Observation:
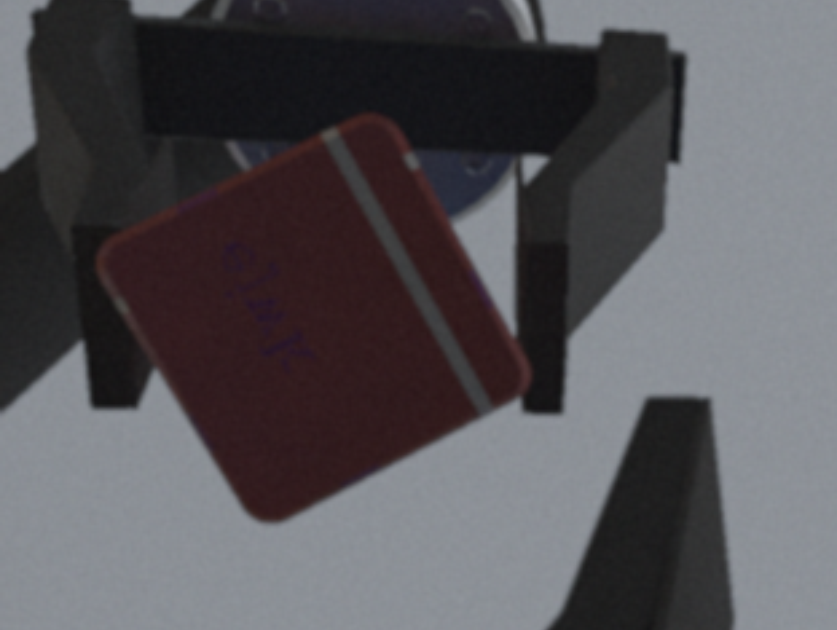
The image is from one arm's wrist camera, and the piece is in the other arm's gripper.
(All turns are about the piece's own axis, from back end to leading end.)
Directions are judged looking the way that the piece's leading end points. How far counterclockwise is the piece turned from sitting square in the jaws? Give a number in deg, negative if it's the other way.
-29
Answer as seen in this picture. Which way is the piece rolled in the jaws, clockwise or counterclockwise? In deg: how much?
counterclockwise, 29°
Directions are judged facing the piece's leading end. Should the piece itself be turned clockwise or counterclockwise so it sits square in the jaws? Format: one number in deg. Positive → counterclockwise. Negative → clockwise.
-29
